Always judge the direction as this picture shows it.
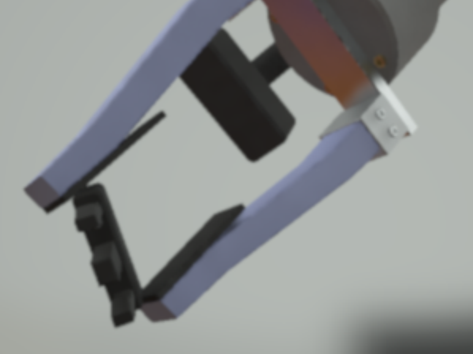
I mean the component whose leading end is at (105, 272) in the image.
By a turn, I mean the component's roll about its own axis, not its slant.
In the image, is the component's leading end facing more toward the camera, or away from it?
toward
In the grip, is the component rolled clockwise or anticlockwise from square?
clockwise
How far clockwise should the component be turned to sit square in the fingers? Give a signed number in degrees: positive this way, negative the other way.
-22
